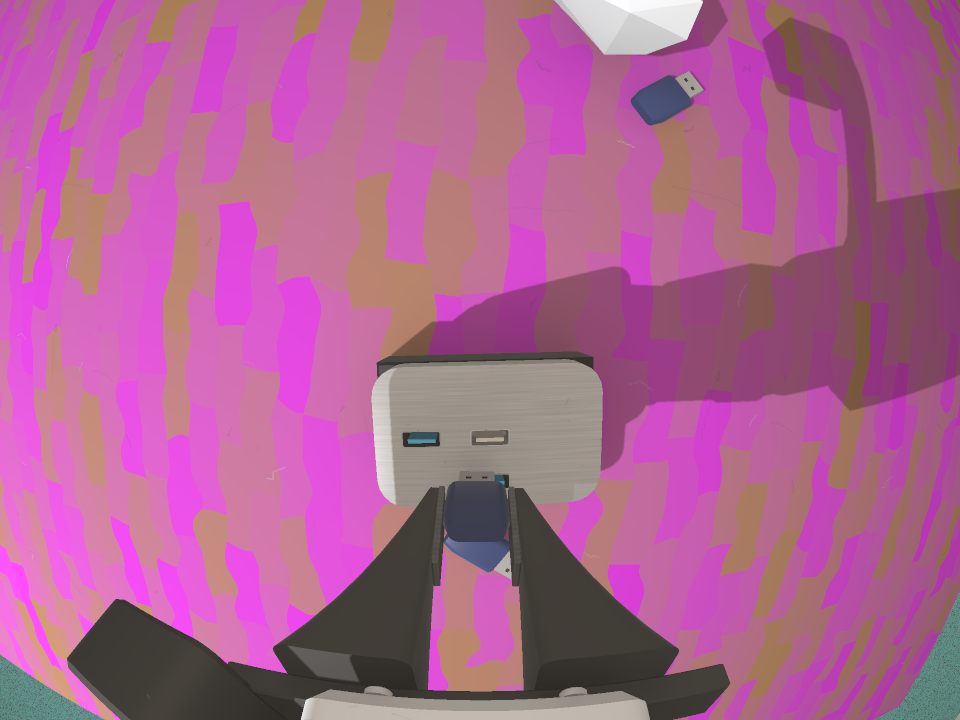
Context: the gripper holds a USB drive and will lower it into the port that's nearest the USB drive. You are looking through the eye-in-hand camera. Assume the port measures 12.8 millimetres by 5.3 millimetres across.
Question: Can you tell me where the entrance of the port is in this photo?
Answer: (490,481)
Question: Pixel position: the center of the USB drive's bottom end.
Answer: (476,477)
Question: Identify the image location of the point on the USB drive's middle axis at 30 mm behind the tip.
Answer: (476,517)
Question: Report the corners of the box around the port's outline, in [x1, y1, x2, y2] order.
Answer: [472, 474, 509, 489]
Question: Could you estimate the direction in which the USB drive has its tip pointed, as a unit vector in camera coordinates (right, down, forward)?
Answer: [0.00, -0.14, 0.99]
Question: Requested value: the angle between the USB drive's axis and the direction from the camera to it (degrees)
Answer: 22.8 degrees
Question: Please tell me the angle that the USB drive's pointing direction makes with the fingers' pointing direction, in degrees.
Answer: 16.3 degrees
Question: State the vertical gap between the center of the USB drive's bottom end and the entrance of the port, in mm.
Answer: 1.9 mm
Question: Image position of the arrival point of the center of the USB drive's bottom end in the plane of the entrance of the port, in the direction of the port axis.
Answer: (476,475)
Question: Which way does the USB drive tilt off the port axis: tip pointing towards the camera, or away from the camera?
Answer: towards
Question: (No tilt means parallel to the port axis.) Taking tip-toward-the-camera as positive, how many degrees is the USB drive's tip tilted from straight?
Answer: 2.8 degrees
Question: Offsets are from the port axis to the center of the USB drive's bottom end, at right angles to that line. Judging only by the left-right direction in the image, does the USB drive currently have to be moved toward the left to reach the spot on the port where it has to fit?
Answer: No
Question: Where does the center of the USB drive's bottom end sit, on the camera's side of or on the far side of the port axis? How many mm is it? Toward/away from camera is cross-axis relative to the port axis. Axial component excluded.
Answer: camera's side, 3.0 mm
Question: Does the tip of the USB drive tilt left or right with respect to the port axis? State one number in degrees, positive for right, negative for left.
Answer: 1.4
